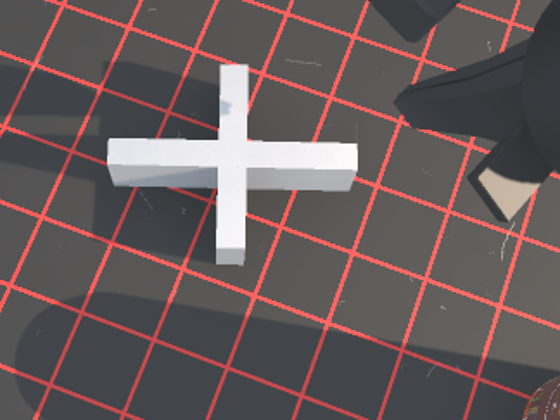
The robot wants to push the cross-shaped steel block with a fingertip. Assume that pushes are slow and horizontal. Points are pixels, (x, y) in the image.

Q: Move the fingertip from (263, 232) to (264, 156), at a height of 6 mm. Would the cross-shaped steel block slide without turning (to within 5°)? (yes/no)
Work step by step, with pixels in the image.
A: In the image, it goes mostly up.
The center of mass is at (232, 165). Projected to the push's height, it's at (232, 172).
The push's line passes right of the center of mass.
Pushing up, right of the center of mass, turns it counterclockwise.
Answer: no
